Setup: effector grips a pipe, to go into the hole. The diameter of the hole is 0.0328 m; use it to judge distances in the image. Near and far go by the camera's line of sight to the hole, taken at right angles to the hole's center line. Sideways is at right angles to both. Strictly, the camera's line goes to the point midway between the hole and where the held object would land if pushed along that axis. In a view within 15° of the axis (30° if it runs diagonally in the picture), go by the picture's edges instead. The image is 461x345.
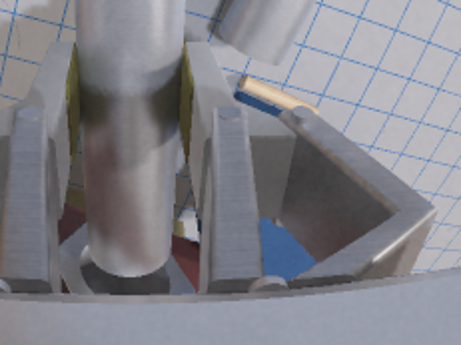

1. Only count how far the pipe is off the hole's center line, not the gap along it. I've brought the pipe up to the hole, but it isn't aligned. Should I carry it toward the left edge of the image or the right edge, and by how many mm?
The right edge, 3.8 mm
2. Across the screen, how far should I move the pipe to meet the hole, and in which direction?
3.8 mm to the right
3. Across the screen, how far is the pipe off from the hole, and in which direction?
3.8 mm to the left
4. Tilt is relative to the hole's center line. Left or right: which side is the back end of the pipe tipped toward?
Left
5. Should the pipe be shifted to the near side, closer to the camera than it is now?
Yes
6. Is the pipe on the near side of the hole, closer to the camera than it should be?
No
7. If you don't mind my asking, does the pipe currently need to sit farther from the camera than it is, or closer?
closer
